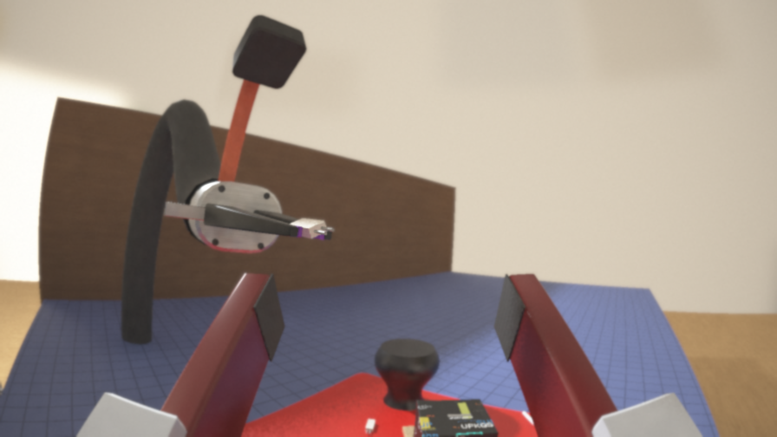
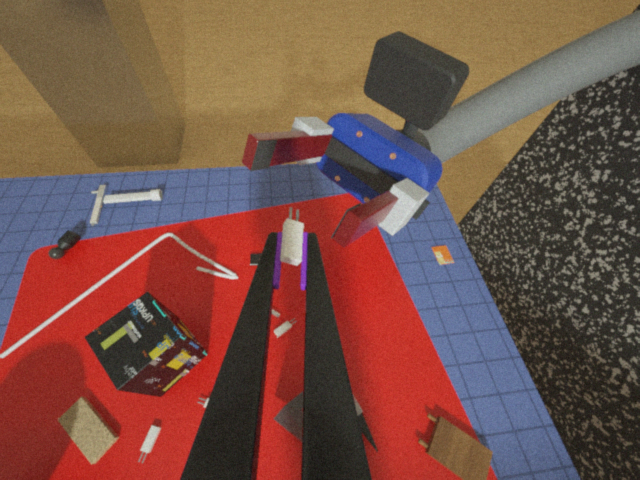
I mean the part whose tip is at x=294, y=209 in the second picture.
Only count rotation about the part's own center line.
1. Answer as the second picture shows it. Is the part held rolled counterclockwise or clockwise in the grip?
clockwise
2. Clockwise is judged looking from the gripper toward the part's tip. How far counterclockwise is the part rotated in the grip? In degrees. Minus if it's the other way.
-27
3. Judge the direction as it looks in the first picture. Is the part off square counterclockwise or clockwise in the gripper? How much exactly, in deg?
counterclockwise, 27°
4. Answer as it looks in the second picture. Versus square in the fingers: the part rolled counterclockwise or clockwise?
clockwise
